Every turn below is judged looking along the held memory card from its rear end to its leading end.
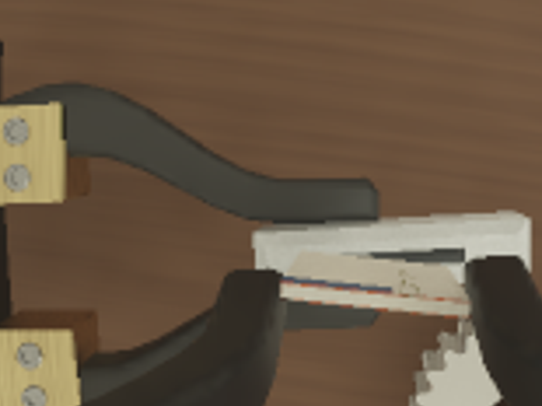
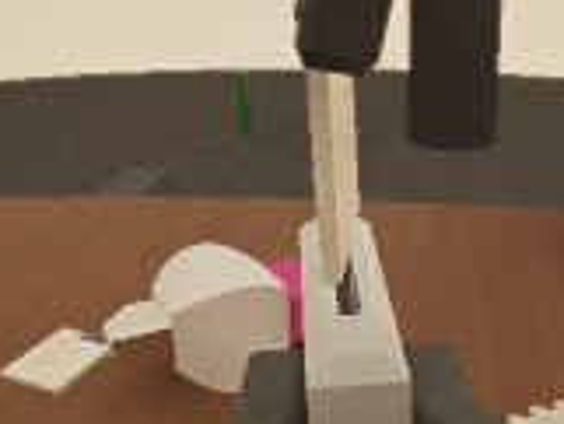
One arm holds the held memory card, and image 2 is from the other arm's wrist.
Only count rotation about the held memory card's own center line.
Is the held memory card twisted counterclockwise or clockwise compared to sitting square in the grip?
Clockwise
